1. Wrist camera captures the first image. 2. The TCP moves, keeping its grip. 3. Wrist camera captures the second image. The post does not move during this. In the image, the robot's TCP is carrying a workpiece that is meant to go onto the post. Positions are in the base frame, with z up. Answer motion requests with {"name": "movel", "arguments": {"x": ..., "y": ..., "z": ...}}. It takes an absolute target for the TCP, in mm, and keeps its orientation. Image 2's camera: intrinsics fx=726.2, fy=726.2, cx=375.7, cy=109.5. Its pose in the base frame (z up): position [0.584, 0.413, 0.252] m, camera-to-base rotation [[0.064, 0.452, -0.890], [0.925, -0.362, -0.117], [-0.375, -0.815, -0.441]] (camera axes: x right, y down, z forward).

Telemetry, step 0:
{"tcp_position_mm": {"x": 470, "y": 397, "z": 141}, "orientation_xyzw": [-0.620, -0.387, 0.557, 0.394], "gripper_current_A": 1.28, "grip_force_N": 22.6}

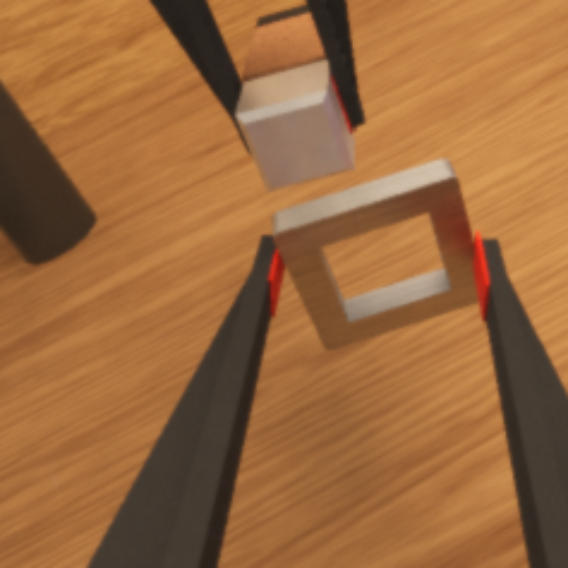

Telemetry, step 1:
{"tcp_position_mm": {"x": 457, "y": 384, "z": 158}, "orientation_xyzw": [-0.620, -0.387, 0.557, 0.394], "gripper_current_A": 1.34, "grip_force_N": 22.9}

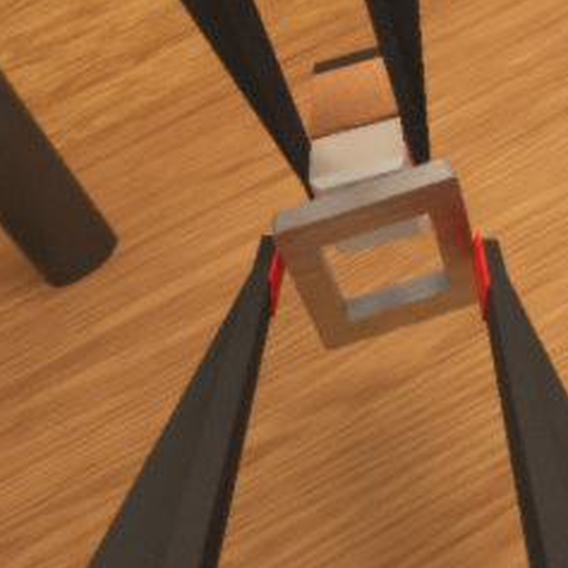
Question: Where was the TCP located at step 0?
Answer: {"x": 470, "y": 397, "z": 141}

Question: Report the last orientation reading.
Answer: [-0.620, -0.387, 0.557, 0.394]
